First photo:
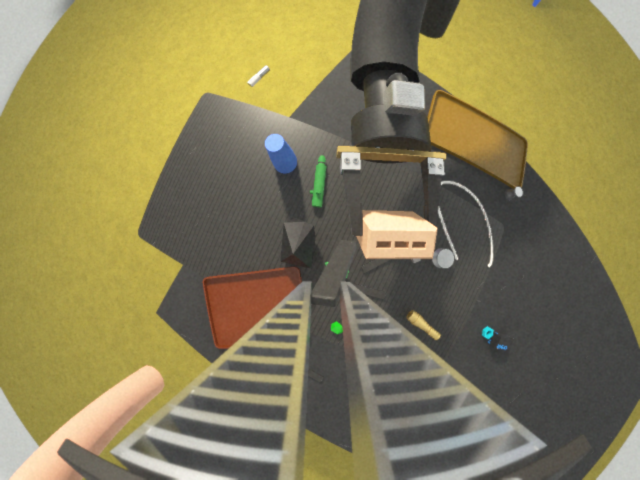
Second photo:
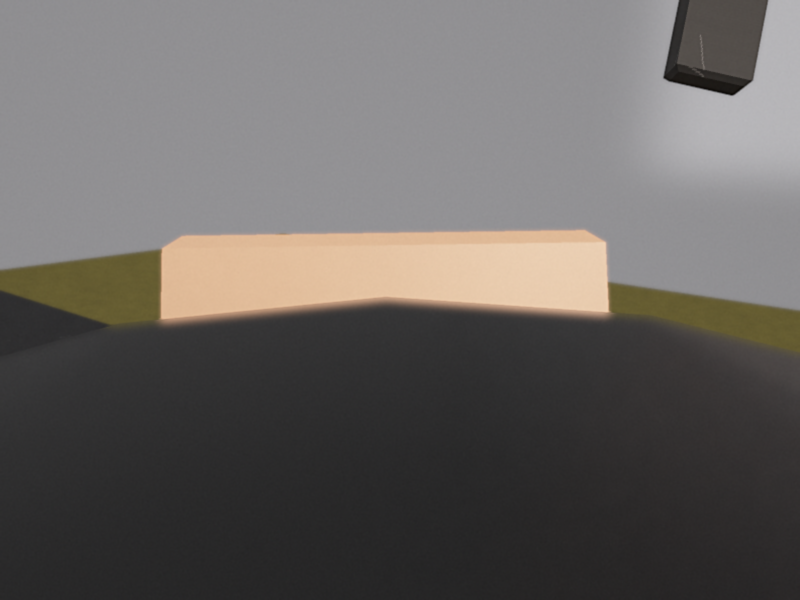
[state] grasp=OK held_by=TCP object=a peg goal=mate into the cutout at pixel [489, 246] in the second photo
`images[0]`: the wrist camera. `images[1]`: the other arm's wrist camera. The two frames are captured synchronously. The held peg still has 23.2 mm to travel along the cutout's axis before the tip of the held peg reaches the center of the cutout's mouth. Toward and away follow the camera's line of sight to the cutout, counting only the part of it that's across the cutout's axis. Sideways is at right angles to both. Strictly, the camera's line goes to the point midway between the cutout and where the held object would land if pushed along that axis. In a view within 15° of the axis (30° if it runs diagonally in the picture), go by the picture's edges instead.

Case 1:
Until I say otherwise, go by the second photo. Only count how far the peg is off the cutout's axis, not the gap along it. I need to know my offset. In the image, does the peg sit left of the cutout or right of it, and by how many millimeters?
Right of it, 34 mm

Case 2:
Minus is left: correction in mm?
-34 mm

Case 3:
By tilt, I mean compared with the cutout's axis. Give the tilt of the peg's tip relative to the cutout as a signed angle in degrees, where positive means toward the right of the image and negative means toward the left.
-13.3°

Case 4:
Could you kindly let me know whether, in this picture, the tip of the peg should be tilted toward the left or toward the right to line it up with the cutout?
The tip should be tilted toward the right.

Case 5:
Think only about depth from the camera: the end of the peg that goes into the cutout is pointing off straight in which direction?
Toward the camera

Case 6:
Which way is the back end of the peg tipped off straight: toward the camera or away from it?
The back end is tipped away from the camera.

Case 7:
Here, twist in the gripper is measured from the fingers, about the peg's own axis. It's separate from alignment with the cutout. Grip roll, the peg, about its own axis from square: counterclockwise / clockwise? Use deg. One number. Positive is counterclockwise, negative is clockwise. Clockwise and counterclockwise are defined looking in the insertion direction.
0.0
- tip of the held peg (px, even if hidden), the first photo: (348, 243)
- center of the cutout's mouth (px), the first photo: (383, 245)
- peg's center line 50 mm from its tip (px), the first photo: (336, 271)
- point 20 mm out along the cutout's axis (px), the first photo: (389, 253)
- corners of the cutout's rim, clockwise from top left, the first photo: (376, 241), (391, 241), (390, 248), (376, 248)
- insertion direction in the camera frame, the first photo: [0.02, -0.33, 0.94]
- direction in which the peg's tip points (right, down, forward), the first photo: [0.26, -0.32, 0.91]
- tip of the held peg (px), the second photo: (706, 84)
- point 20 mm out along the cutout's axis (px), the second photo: (486, 128)
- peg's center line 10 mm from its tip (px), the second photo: (717, 23)
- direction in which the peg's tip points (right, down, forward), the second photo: [-0.22, 0.97, -0.09]
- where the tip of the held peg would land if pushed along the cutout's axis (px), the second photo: (714, 232)
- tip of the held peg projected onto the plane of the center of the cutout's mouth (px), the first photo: (345, 234)

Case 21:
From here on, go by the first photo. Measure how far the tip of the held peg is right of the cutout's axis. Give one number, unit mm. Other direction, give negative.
-24

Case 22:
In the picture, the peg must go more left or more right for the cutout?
More right
